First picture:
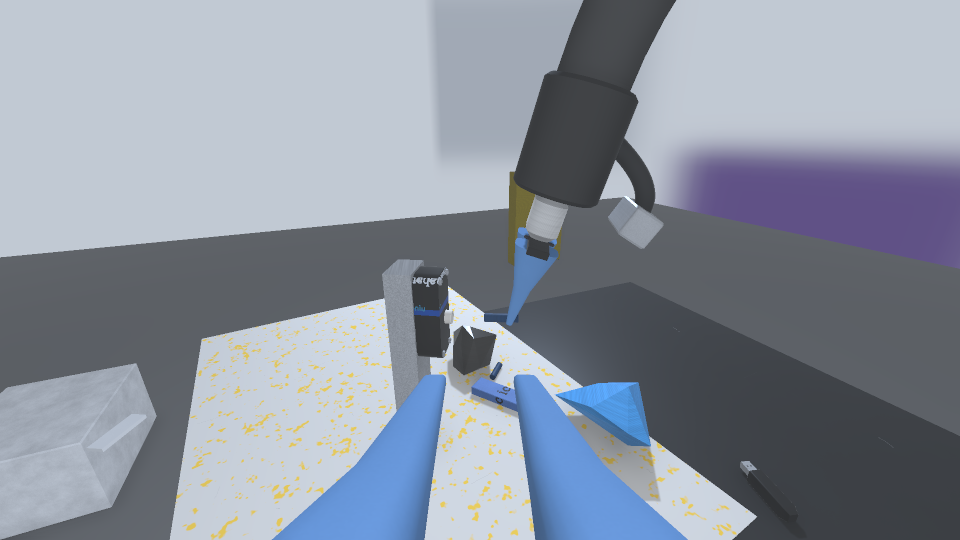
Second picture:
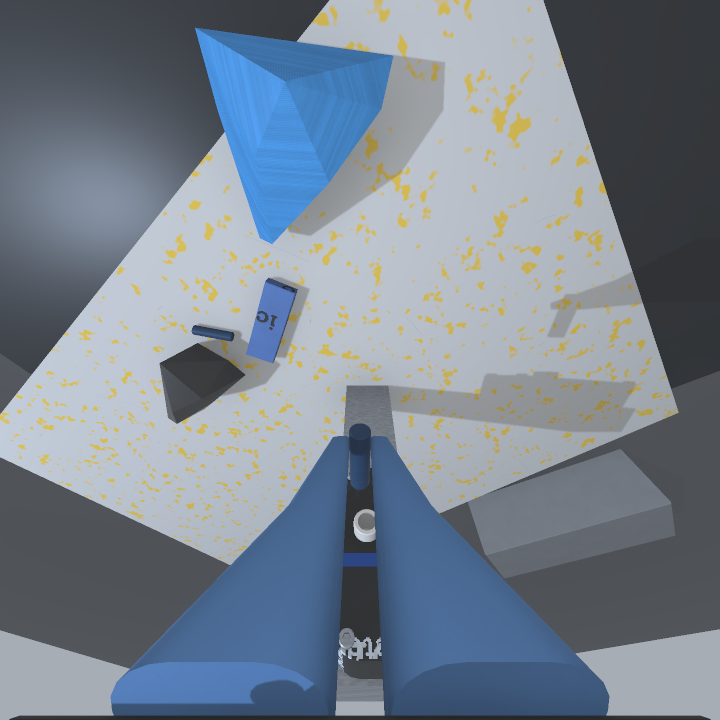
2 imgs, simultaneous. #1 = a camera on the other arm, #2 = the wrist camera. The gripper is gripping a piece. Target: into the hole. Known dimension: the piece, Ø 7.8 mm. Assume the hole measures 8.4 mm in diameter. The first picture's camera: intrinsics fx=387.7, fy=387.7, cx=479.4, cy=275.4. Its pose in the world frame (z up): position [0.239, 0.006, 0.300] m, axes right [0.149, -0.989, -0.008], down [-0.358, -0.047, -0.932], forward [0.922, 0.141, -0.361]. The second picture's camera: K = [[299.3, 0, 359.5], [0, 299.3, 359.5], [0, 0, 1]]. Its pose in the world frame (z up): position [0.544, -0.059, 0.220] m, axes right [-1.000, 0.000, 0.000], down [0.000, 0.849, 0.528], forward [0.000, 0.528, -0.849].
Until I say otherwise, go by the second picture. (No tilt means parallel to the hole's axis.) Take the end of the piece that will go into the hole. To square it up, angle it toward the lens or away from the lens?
Toward the lens
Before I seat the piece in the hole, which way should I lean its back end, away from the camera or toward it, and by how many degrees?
Away from the camera, by 2 degrees.
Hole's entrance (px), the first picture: x=452, y=316
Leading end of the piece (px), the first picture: x=484, y=317
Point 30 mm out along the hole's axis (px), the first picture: x=485, y=319
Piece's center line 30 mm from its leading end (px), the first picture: x=518, y=318
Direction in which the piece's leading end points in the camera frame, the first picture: [-0.99, -0.01, 0.16]
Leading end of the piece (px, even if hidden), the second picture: x=359, y=481
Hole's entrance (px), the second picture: x=366, y=521
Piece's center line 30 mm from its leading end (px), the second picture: x=360, y=431
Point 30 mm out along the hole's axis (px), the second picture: x=367, y=479
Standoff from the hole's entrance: 28.2 mm
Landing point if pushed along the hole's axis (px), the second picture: x=359, y=520
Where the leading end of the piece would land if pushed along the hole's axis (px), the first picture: x=453, y=315
